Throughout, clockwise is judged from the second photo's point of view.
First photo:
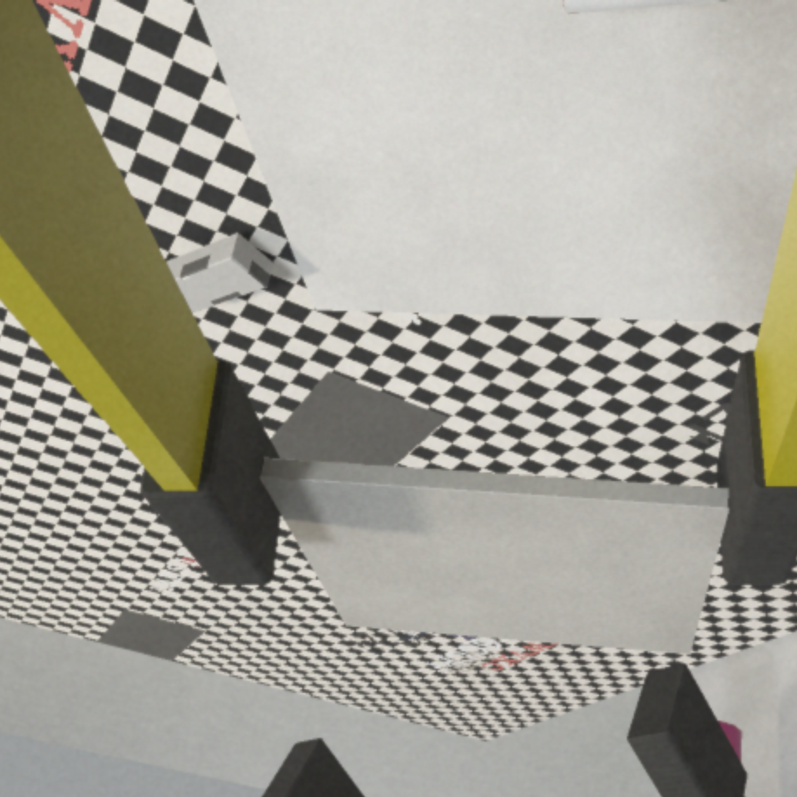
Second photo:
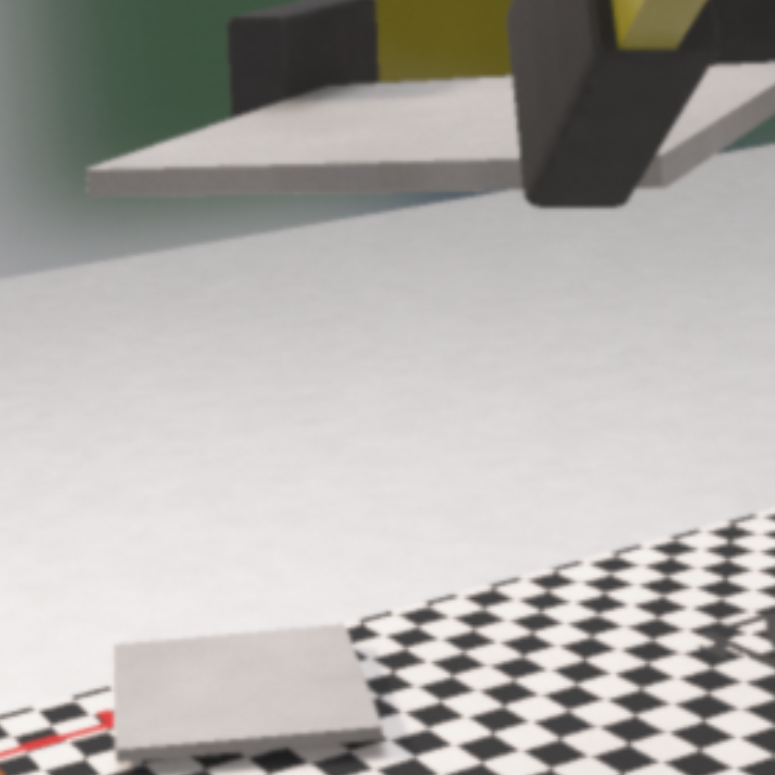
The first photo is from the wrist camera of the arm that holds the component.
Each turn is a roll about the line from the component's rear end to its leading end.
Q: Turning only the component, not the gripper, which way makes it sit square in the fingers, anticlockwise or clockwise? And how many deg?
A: clockwise, 5°
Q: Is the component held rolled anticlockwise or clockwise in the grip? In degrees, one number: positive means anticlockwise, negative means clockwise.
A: +5
